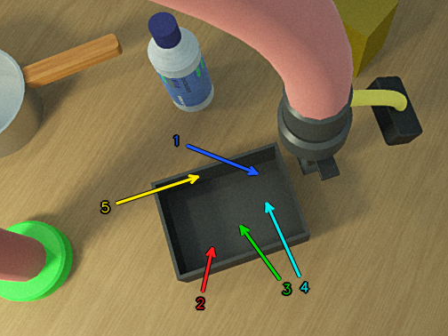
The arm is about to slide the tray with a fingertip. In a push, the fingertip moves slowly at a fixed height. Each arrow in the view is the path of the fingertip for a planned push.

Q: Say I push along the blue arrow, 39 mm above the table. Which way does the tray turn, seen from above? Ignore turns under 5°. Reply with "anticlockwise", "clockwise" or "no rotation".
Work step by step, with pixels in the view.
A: The push goes from (187, 145) to (256, 173).
In the view, it goes mostly right.
The center of mass is at (232, 214). Projected to the push's height, it's at (229, 209).
The push's line passes above the center of mass.
Pushing right, above the center of mass, turns it clockwise.
Answer: clockwise
